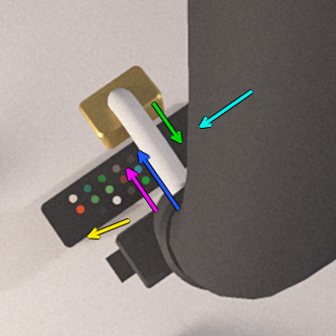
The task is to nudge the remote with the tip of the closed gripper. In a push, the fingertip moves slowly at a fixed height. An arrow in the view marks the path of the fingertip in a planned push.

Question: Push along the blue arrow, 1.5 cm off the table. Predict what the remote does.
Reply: It slides, and turns counterclockwise by about 25° (seen from above).
